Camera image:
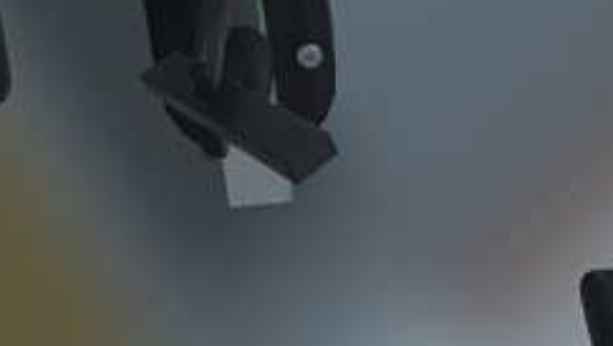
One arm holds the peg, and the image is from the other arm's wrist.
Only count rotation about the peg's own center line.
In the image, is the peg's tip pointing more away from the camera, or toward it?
Toward
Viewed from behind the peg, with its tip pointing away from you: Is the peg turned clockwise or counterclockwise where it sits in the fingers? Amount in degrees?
Clockwise, 17°
